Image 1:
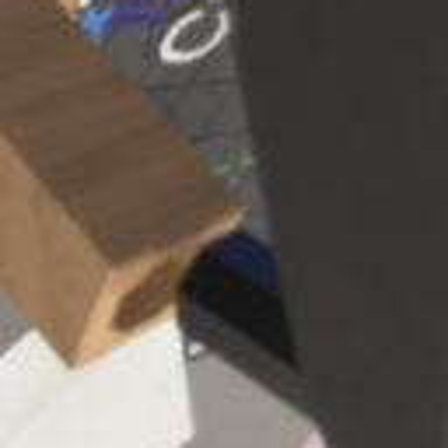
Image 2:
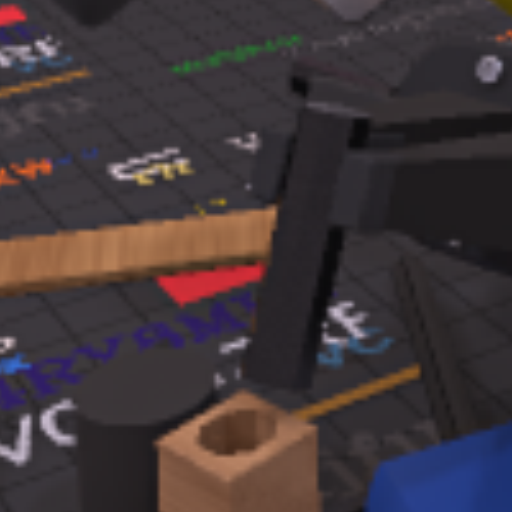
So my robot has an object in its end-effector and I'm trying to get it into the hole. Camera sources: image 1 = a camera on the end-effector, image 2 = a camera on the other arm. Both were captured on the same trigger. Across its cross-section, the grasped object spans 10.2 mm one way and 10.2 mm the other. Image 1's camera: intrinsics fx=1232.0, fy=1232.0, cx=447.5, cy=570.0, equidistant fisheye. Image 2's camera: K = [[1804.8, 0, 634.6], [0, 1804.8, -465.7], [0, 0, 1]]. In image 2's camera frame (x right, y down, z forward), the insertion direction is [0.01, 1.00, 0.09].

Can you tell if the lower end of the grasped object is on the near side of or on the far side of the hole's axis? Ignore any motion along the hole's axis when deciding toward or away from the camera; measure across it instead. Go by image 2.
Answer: Far side
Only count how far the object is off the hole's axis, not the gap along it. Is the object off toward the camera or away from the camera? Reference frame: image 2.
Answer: away from the camera
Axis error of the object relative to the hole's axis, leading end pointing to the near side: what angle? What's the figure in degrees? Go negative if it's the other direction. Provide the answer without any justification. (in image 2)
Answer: 15
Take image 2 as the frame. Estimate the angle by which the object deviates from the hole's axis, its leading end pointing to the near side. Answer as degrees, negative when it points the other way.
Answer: 15
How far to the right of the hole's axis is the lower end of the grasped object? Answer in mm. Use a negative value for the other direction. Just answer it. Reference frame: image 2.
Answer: 5.7
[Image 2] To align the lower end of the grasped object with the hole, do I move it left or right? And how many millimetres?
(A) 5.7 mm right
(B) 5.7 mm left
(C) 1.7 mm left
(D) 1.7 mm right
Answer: B
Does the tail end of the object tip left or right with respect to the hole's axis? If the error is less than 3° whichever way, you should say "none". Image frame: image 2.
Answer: Right
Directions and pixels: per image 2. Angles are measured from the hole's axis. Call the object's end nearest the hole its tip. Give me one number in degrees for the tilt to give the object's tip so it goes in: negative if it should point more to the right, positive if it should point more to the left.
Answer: -16°
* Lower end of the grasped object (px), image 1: [218, 282]
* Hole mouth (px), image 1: [157, 291]
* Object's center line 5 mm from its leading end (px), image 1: [258, 308]
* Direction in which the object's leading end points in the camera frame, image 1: [-0.77, -0.56, 0.31]
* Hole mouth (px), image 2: [237, 432]
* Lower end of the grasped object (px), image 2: [275, 378]
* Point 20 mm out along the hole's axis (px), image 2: [232, 299]
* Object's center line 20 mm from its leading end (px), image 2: [307, 236]
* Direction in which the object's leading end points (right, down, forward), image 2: [-0.20, 0.96, -0.21]
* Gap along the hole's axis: 4.9 mm
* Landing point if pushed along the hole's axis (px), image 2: [276, 410]
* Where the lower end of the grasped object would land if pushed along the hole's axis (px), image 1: [184, 243]
